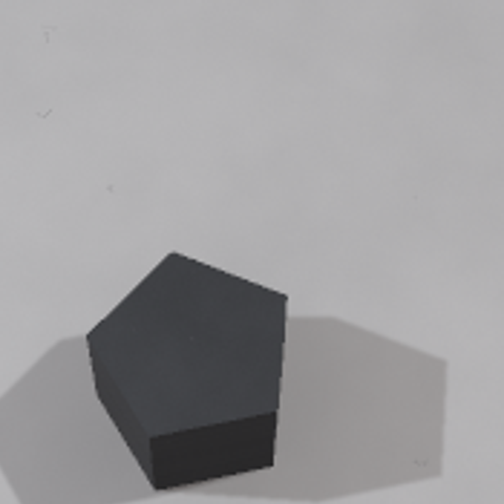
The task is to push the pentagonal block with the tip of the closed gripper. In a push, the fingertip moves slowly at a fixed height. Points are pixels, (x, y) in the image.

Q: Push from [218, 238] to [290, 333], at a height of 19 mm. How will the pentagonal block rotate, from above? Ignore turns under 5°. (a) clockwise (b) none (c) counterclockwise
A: a
